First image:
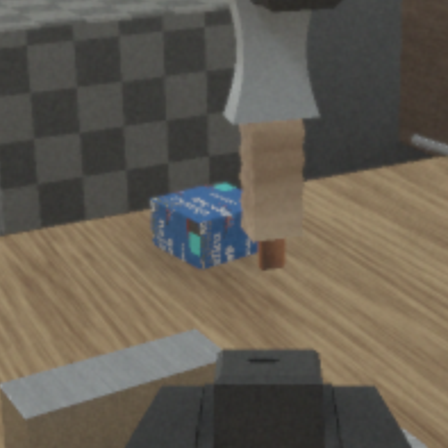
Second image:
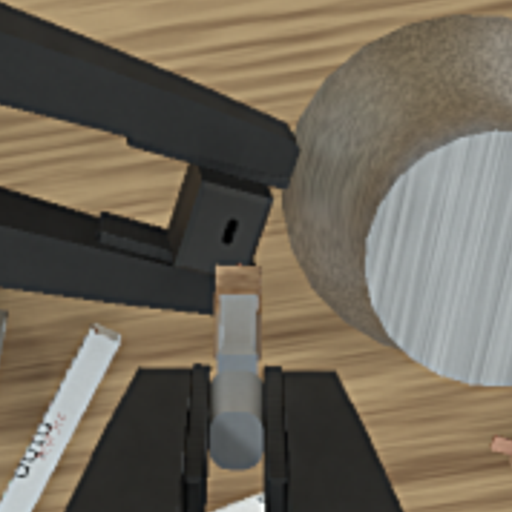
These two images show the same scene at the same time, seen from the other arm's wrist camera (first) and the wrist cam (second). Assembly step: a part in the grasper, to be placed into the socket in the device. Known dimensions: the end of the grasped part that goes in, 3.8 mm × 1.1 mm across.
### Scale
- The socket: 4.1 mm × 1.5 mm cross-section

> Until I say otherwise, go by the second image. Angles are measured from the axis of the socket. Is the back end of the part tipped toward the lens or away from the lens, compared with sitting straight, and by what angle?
Toward the lens, 4°
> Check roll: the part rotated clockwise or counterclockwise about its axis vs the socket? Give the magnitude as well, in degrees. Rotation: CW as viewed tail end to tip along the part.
counterclockwise, 17 deg
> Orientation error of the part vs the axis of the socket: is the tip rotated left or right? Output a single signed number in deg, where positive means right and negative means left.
6
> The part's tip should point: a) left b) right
a
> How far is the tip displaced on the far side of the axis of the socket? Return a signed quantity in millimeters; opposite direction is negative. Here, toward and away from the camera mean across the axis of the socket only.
1.1
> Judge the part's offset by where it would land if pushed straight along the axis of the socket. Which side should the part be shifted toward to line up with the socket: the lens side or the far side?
the lens side
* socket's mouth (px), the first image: (263, 360)
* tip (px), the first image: (272, 267)
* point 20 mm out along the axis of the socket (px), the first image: (263, 217)
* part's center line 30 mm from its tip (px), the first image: (271, 48)
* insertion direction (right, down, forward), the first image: [0.00, 0.98, 0.18]
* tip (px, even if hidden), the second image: (238, 275)
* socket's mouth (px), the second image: (230, 232)
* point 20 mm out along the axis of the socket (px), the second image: (246, 288)
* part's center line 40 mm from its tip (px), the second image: (236, 407)
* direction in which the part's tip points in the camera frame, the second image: [0.04, -0.23, 0.97]
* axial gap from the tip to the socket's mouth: 13.0 mm
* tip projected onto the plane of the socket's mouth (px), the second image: (228, 239)
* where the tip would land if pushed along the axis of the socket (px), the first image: (271, 359)
